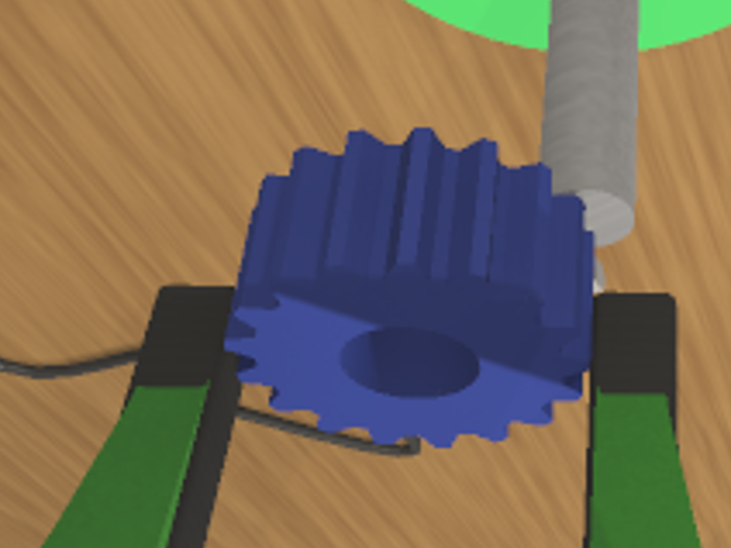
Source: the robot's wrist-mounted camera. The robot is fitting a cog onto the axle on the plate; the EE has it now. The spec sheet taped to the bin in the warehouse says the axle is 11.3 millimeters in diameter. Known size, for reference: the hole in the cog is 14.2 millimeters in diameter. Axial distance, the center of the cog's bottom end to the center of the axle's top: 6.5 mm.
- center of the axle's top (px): (585, 219)
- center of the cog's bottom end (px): (425, 234)
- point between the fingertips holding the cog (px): (421, 315)
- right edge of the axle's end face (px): (634, 223)
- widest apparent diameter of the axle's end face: 99 px
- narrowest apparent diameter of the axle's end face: 58 px
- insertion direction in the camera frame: [0.01, -0.80, 0.61]
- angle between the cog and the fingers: 7°
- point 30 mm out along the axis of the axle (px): (574, 459)
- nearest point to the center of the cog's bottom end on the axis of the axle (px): (583, 266)
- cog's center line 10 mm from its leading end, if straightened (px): (415, 313)
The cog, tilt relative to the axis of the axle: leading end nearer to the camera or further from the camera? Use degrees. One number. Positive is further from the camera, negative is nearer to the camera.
0
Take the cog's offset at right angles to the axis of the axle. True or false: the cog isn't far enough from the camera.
True
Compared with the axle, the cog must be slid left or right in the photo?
Right
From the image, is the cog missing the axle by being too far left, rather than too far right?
Yes
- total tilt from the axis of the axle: 0°
